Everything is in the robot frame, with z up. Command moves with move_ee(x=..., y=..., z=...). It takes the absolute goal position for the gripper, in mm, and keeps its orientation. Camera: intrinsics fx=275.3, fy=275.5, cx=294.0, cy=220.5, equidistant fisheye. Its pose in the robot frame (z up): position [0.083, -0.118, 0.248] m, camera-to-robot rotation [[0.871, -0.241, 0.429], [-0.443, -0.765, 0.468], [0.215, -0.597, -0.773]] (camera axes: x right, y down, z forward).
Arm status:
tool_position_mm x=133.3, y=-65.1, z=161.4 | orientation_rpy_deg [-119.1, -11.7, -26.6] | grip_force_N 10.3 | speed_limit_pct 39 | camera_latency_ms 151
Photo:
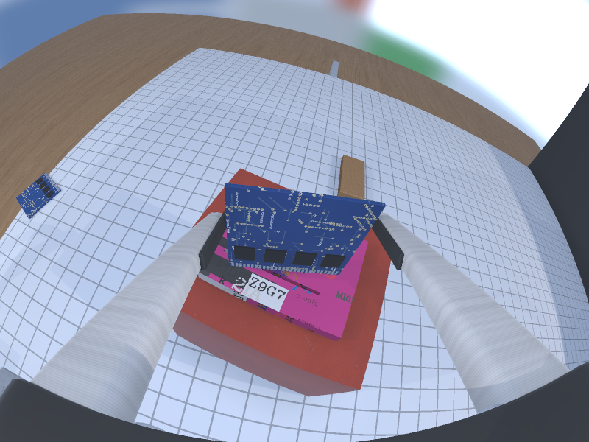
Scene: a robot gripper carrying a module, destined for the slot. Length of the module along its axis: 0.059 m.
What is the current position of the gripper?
x=133.3, y=-65.1, z=161.4

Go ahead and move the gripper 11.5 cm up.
move_ee(x=133.3, y=-65.1, z=276.4)

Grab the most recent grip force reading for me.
10.3 N
